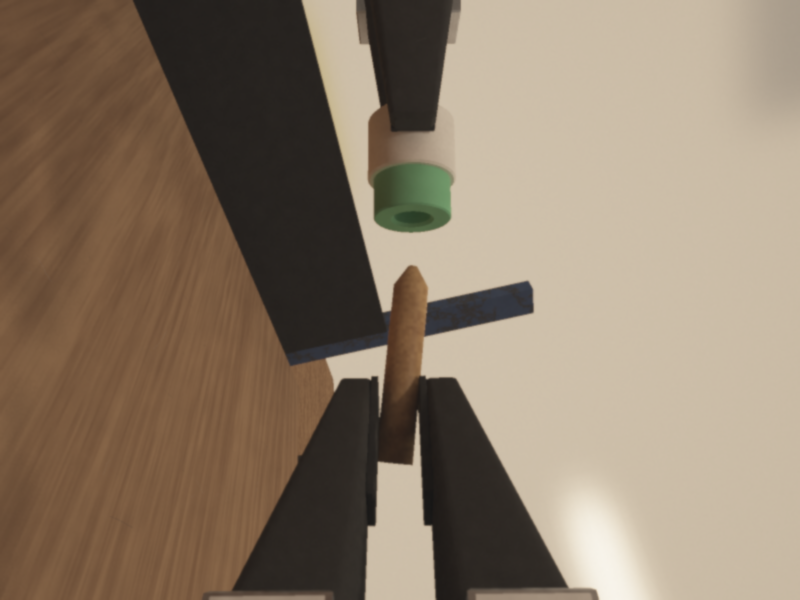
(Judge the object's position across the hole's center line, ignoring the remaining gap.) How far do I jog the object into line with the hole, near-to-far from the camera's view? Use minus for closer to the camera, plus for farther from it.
+7 mm
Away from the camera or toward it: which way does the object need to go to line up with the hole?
away
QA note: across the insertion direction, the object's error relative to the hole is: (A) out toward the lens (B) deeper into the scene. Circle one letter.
A
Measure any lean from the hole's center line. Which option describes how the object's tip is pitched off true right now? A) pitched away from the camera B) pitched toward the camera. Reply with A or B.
A
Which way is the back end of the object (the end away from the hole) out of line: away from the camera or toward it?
Toward it
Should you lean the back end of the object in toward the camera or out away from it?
away
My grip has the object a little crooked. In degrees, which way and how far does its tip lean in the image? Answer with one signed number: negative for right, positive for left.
-6°
